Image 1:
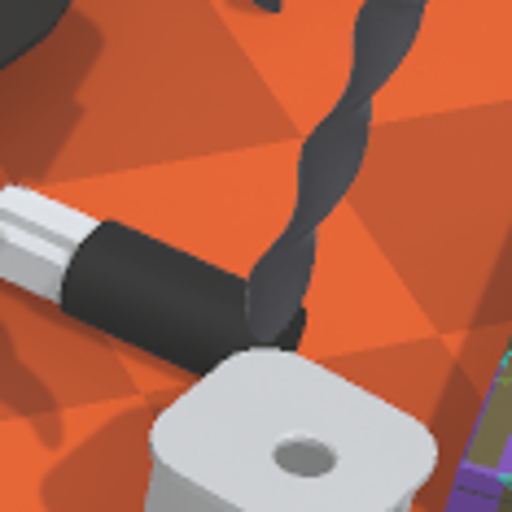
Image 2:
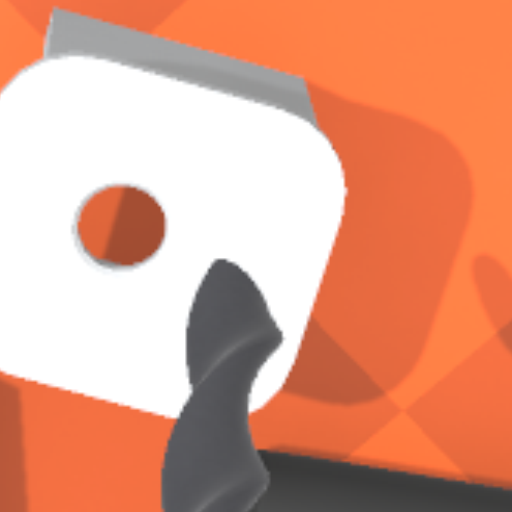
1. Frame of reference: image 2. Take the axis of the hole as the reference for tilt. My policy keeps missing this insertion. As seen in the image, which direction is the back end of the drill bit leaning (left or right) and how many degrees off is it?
Left, 7 degrees

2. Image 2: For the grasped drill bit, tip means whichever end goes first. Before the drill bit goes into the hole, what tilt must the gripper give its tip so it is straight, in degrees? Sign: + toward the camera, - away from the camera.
-9°

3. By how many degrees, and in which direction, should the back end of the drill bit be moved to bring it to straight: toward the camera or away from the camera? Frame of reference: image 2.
9°, toward the camera

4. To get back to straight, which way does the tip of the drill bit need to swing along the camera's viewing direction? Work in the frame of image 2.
Away from the camera

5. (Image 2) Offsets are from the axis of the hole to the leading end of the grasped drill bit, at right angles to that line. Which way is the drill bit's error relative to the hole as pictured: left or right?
Right

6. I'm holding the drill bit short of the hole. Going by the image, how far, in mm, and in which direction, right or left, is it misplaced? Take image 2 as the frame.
9 mm, right

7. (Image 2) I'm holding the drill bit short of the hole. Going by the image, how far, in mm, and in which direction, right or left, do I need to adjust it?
9 mm, left
